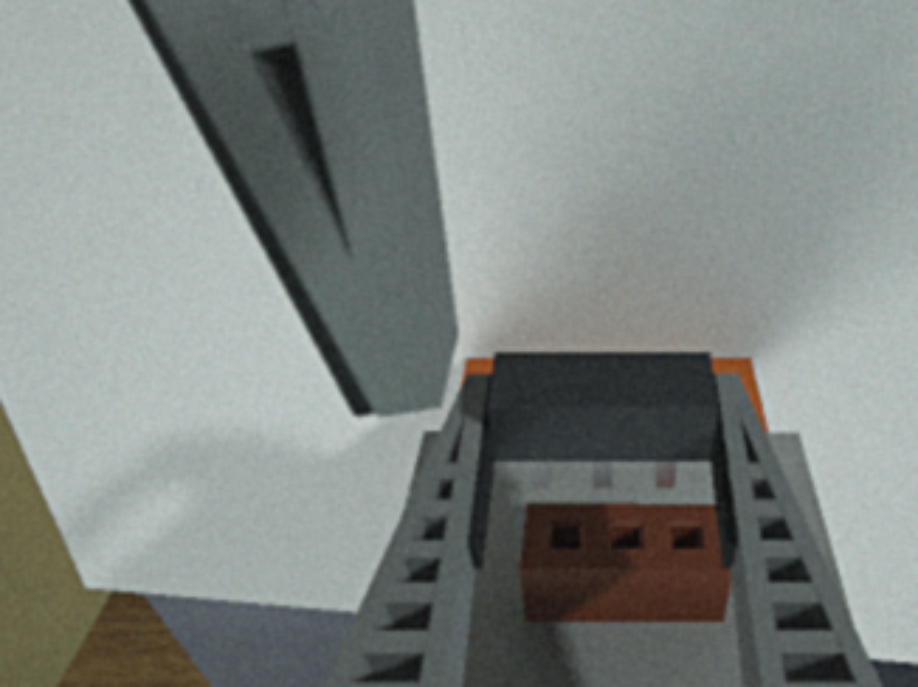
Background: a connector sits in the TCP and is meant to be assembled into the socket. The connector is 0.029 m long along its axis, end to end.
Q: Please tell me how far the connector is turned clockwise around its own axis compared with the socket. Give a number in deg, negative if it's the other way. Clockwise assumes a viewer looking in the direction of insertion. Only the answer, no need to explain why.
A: 0
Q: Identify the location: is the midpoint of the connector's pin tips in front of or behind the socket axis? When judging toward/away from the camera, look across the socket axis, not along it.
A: behind
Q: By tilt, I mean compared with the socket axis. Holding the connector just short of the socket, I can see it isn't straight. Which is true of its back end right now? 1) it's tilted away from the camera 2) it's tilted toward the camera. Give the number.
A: 2
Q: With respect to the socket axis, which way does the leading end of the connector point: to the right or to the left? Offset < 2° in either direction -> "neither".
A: neither
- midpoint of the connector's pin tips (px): [602, 481]
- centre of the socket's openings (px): [625, 534]
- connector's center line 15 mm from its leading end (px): [602, 432]
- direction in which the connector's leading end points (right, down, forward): [0.00, 0.66, 0.75]
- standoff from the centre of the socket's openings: 11.3 mm
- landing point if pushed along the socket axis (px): [602, 519]
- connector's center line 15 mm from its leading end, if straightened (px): [603, 423]
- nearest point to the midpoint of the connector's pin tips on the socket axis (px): [627, 496]
